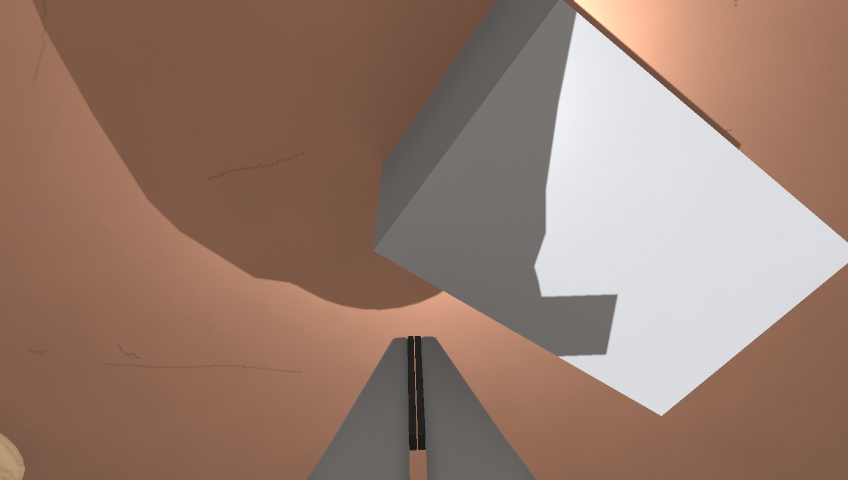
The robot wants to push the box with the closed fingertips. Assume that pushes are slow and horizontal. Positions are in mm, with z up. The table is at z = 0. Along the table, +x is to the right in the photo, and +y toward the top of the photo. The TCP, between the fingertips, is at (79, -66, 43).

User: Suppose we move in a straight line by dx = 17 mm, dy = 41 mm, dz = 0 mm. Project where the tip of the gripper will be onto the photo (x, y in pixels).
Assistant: (502, 175)

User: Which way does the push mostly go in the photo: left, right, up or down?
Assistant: up

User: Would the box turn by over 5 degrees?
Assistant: Yes

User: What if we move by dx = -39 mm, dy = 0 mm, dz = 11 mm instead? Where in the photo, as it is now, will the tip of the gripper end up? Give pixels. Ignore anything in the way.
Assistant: (227, 382)

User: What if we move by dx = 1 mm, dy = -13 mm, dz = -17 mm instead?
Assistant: (418, 339)

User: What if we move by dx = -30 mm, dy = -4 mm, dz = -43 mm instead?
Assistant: (314, 266)

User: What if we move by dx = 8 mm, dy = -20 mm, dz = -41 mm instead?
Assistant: (437, 309)

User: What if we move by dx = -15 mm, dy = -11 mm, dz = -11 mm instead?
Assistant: (356, 351)

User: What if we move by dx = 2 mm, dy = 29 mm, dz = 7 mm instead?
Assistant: (421, 245)

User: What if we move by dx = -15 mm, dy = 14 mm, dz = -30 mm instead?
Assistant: (356, 230)
